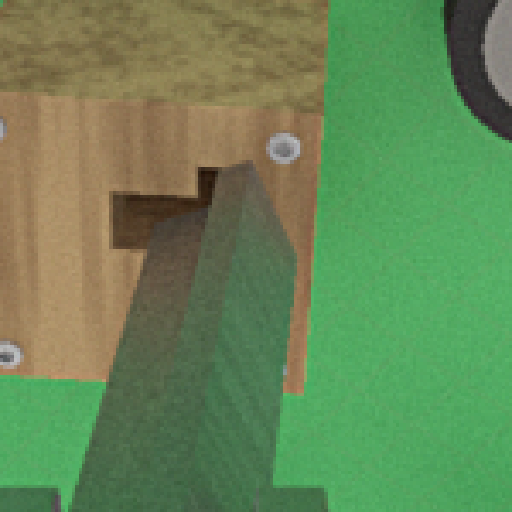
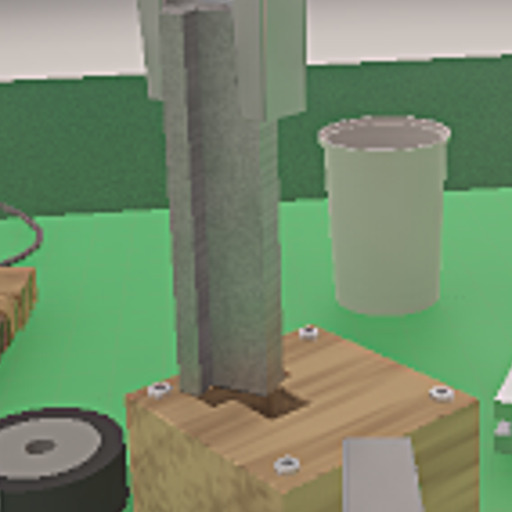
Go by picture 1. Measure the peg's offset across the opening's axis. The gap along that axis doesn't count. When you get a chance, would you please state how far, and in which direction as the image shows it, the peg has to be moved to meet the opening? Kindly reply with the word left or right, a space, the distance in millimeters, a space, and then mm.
left 6.0 mm

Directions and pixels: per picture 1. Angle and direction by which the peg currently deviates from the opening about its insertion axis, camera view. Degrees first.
25° counterclockwise

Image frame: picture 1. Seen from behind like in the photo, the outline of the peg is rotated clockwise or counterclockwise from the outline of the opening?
counterclockwise

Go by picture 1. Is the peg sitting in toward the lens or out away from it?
in
